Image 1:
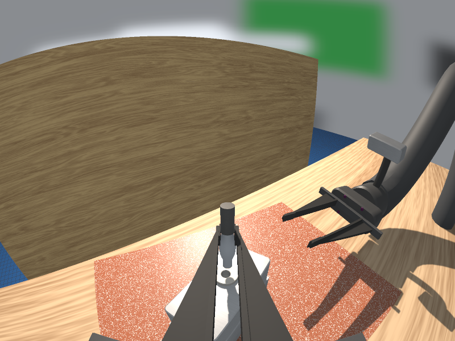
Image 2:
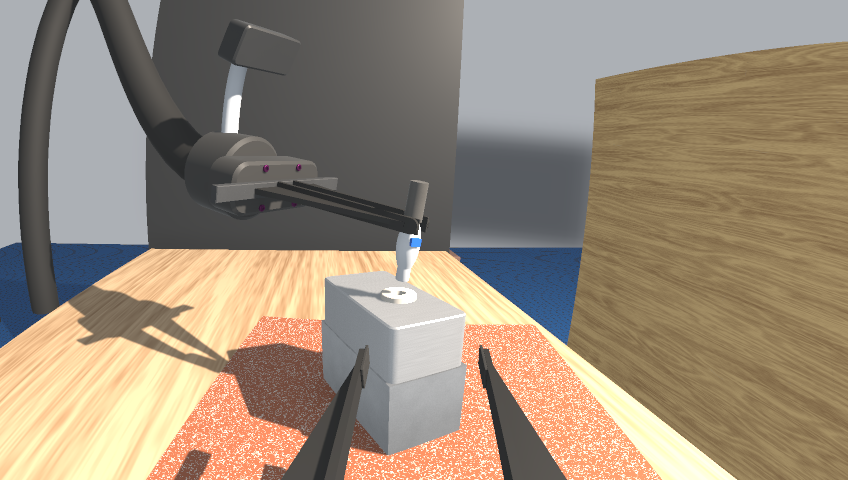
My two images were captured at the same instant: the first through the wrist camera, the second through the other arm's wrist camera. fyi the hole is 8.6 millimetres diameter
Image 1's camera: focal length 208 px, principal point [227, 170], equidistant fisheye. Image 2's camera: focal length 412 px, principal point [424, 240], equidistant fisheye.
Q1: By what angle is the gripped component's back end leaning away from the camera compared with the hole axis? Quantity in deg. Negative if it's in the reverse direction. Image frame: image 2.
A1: -4
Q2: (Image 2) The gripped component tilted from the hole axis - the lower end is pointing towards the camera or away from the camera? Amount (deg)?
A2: 4° away
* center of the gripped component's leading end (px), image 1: [227, 265]
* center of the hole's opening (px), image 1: [225, 273]
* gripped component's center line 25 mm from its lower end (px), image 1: [227, 243]
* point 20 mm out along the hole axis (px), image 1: [225, 260]
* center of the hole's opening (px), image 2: [398, 292]
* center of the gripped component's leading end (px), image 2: [402, 279]
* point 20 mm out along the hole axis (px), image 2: [399, 261]
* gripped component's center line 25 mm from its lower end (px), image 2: [409, 240]
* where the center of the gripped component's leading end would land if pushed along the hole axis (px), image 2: [401, 293]
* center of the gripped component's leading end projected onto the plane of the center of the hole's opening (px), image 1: [227, 271]
